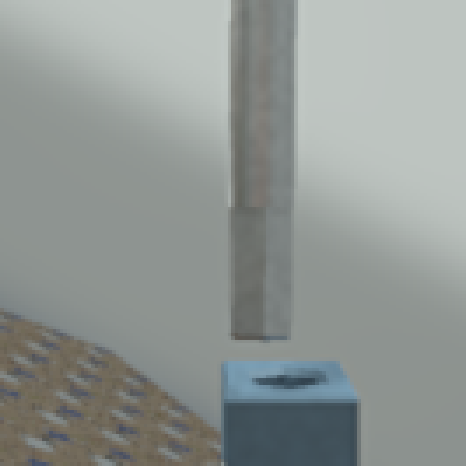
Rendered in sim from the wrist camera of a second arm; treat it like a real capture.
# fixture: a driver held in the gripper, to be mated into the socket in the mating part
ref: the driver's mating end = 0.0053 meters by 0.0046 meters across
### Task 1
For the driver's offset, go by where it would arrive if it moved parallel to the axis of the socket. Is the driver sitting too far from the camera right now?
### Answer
No
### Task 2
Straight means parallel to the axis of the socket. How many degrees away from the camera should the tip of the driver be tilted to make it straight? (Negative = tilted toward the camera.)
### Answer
8°
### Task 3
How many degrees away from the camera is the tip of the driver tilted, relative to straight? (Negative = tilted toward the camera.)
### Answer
-8°
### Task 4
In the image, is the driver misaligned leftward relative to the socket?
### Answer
Yes
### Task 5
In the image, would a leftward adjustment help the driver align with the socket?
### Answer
No
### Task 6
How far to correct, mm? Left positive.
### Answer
-2.2 mm
